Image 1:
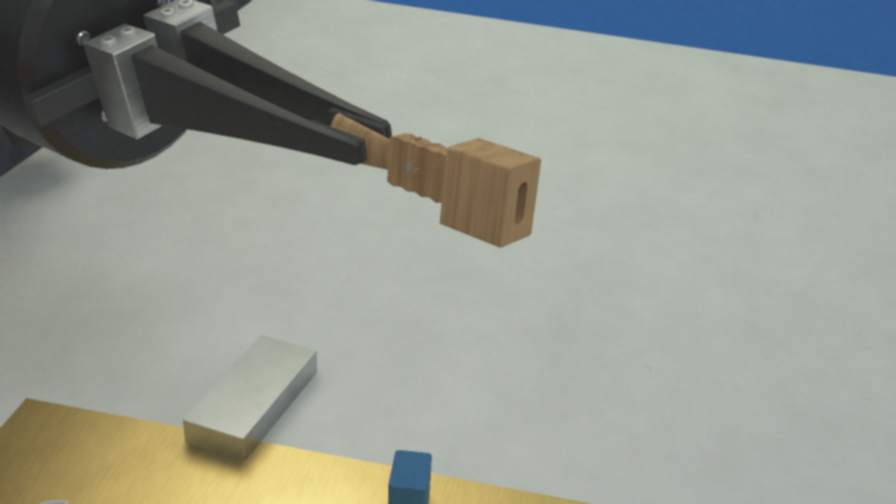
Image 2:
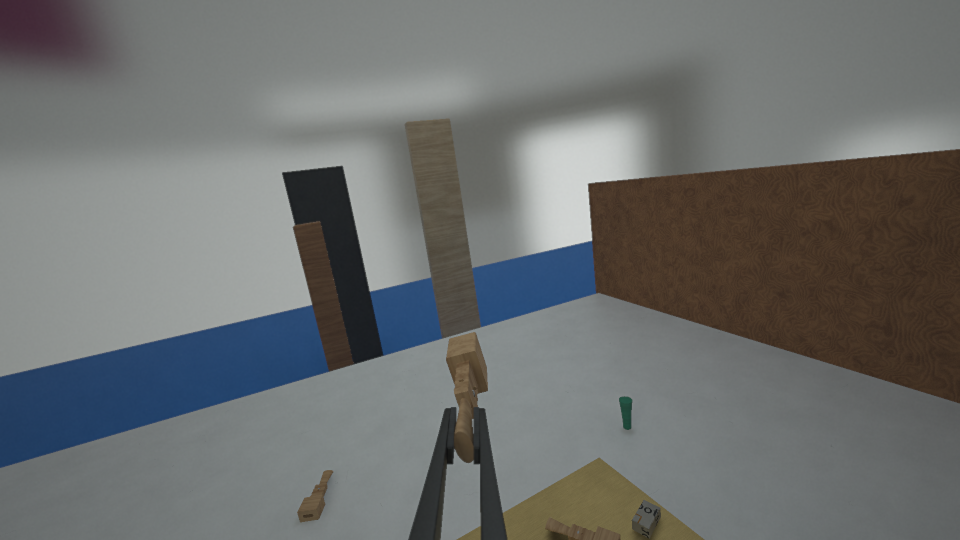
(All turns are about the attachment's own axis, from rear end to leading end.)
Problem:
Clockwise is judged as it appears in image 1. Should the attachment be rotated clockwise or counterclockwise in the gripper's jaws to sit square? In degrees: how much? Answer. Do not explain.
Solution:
counterclockwise, 16.3°
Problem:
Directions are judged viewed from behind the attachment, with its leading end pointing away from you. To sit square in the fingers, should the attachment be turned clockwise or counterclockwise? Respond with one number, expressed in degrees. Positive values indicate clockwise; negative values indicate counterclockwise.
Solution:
16.3
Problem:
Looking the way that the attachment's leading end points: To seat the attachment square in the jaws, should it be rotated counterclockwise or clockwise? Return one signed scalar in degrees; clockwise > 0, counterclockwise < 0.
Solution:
16.3
